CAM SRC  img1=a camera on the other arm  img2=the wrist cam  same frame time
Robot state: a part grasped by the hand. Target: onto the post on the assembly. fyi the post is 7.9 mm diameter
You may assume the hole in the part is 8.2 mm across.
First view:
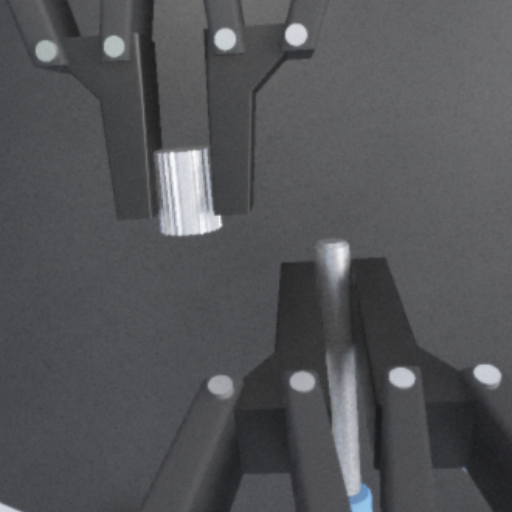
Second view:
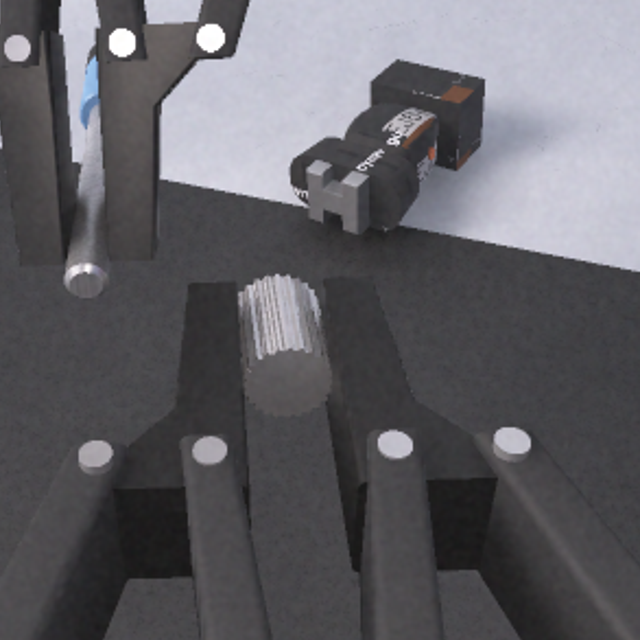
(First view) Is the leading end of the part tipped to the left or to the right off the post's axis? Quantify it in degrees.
right, 1°
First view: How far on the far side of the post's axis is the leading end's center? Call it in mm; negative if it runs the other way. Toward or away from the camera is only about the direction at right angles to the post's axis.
5
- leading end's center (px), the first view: (191, 228)
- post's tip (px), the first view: (331, 241)
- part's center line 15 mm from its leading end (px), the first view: (184, 166)
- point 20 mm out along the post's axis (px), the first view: (327, 154)
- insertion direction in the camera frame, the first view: [0.07, 0.99, 0.14]
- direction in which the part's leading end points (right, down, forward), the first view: [0.09, 0.98, 0.17]
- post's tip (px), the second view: (86, 285)
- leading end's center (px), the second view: (276, 308)
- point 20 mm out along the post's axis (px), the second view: (76, 364)
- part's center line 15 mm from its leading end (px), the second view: (285, 366)
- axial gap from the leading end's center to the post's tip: 4 mm
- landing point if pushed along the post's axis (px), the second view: (274, 293)
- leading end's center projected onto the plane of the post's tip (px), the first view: (192, 245)
